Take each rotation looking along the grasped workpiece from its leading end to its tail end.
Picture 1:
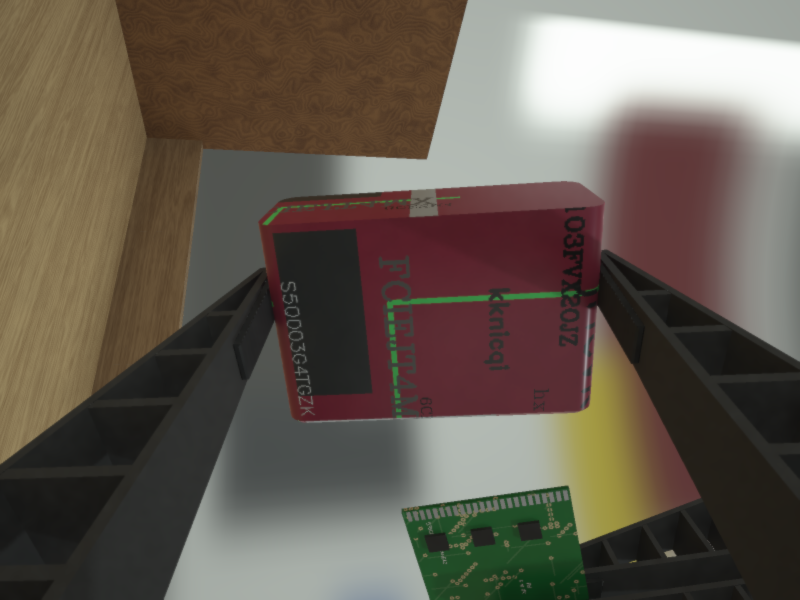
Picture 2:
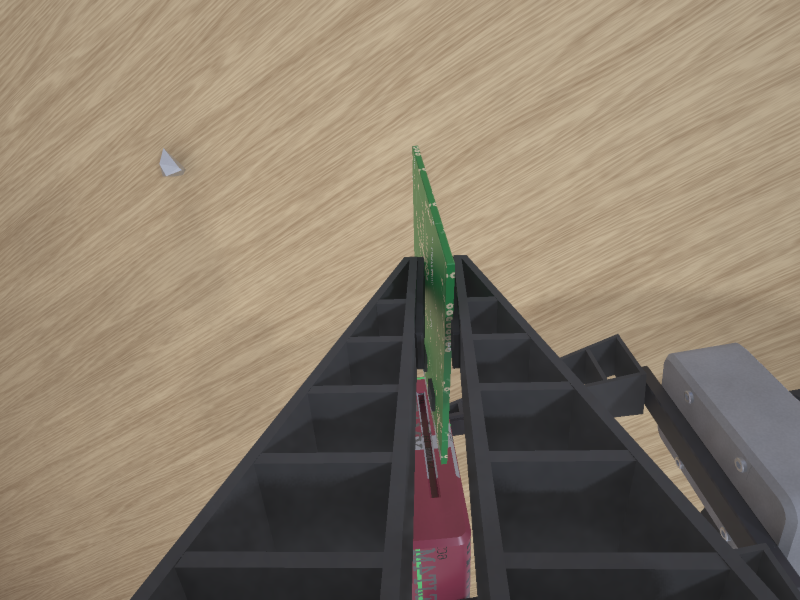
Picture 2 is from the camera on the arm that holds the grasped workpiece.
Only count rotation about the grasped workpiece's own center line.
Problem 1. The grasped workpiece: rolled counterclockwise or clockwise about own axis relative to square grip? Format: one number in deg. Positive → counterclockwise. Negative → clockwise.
-8
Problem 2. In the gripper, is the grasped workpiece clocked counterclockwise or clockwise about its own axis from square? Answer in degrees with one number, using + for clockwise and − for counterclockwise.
8
